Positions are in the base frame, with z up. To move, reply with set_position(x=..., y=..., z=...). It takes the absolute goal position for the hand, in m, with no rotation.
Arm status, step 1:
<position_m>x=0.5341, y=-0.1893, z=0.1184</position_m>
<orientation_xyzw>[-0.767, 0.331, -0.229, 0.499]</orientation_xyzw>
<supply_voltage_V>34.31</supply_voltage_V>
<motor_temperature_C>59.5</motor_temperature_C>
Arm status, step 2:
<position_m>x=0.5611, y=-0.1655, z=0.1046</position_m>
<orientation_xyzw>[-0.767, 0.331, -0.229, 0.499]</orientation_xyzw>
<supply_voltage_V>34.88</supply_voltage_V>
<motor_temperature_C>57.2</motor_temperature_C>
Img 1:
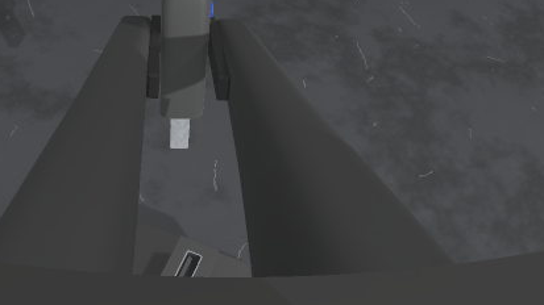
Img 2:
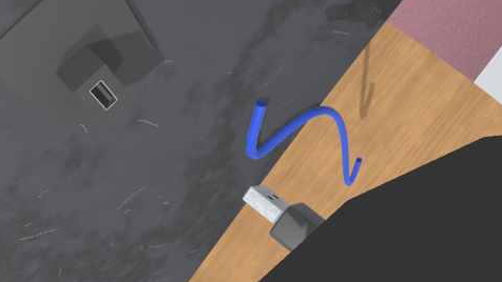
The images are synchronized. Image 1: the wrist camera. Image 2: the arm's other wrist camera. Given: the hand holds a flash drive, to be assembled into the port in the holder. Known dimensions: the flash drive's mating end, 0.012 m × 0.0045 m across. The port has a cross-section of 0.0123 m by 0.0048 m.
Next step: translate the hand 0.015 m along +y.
set_position(x=0.5611, y=-0.1505, z=0.1046)

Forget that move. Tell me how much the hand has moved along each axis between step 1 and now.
x=0.0270, y=0.0238, z=-0.0138
